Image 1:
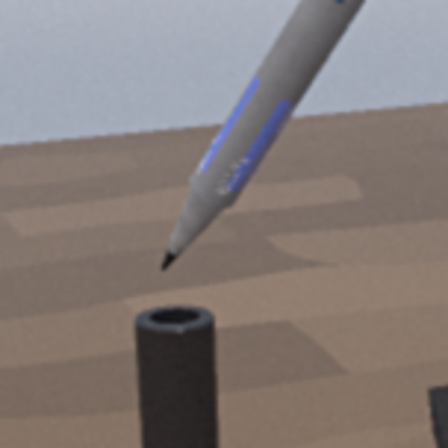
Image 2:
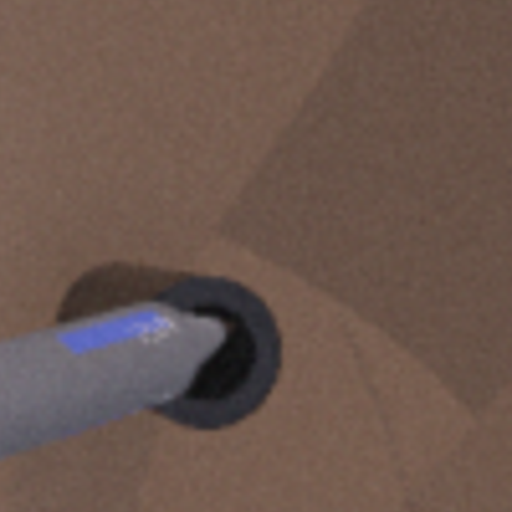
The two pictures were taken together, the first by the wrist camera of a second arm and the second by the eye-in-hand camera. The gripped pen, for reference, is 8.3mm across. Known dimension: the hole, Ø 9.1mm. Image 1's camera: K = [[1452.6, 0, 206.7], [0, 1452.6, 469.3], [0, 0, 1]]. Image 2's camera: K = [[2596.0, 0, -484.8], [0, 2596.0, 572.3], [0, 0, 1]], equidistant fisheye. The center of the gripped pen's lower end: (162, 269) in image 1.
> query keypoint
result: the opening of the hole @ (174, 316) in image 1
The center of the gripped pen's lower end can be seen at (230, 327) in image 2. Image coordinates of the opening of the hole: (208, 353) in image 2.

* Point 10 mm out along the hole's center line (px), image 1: (172, 260)
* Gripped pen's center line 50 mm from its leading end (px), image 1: (318, 24)
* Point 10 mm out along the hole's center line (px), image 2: (231, 359)
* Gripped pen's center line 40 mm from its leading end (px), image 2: (30, 390)
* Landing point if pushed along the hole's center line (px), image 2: (208, 322)
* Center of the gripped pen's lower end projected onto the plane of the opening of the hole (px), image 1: (165, 320)

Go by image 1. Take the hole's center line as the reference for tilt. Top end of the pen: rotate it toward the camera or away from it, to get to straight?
Away

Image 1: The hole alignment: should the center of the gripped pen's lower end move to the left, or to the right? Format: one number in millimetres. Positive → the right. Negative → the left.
2

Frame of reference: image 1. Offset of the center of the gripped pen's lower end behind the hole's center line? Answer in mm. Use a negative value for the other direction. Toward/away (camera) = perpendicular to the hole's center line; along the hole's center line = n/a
-2

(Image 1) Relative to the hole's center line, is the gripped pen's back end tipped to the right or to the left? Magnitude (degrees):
Right, 30 degrees

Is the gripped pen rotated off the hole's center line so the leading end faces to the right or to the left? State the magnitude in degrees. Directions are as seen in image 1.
Left, 30 degrees
